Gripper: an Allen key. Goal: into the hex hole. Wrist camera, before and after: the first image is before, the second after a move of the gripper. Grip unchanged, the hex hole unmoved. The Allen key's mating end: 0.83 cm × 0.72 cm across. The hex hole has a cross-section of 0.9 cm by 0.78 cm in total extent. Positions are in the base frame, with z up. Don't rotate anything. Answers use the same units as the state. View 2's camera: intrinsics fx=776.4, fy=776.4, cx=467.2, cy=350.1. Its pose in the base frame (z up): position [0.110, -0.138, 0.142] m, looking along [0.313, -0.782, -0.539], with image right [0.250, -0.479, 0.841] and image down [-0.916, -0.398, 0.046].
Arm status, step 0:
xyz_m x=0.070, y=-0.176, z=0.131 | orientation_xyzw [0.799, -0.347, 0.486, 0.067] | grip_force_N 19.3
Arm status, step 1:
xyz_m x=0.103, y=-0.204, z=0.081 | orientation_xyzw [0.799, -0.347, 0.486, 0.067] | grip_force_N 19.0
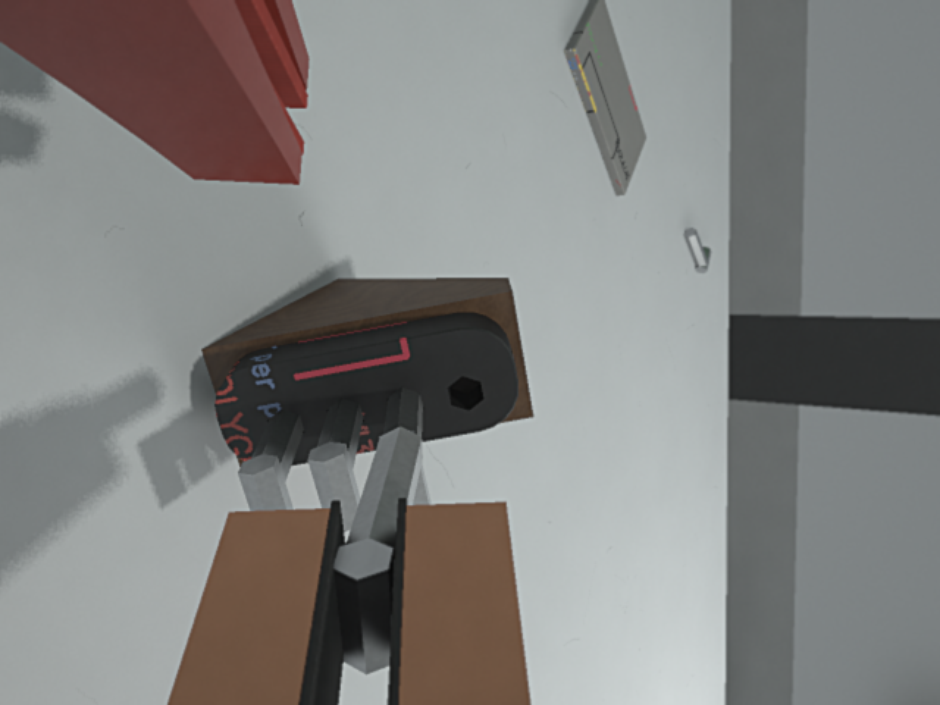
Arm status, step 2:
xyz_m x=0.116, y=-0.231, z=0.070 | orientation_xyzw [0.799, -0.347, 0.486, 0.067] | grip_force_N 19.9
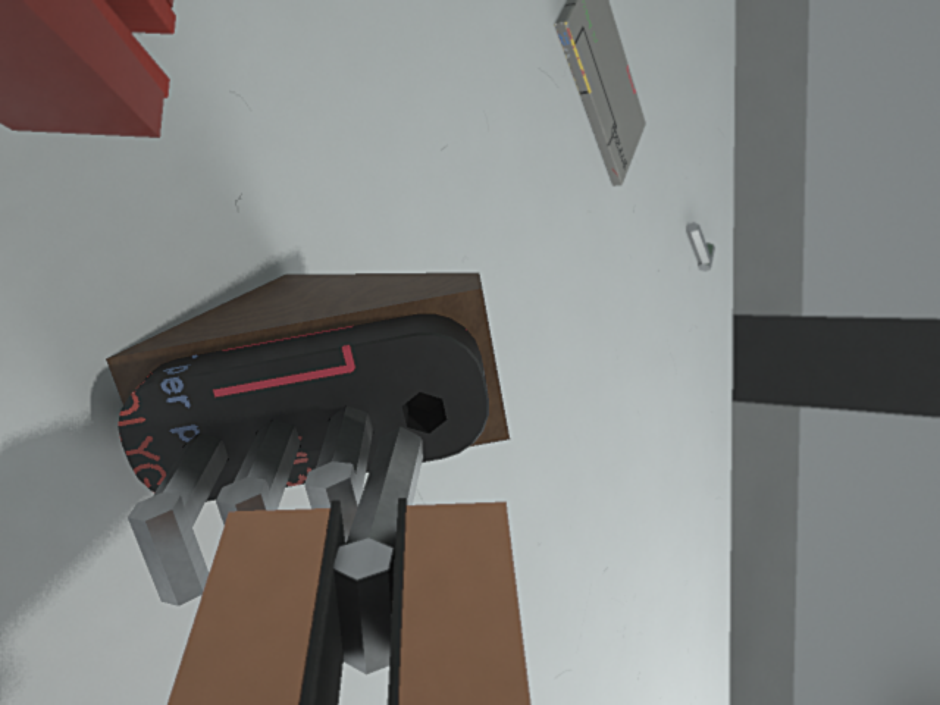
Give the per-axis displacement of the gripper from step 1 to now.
x=0.013, y=-0.027, z=-0.011
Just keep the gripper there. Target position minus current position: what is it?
x=0.000, y=0.000, z=0.000
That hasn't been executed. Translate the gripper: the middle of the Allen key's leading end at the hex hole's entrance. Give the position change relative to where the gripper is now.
x=0.009, y=-0.008, z=-0.003
